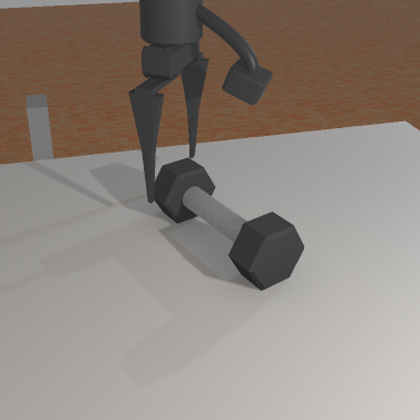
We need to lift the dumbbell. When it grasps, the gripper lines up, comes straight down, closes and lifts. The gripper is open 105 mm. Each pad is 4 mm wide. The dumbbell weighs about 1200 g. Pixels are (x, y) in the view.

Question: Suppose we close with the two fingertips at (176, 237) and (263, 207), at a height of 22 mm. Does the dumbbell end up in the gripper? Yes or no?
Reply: Yes
